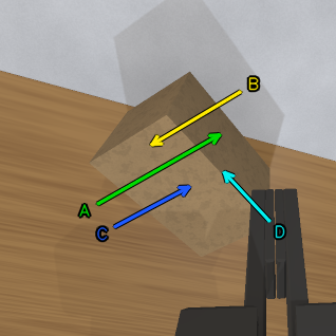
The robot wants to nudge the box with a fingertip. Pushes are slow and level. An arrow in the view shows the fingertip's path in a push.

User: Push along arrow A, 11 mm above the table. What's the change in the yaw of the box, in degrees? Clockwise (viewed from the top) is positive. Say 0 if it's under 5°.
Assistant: 36
